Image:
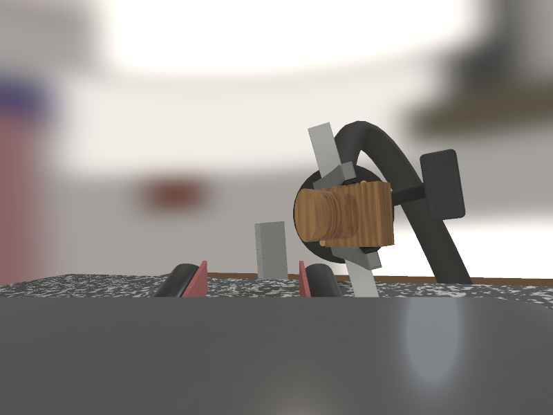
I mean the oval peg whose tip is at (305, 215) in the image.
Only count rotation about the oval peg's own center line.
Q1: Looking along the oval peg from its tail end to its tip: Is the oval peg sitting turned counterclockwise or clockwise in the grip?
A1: Counterclockwise
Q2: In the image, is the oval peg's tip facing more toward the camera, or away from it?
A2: Toward
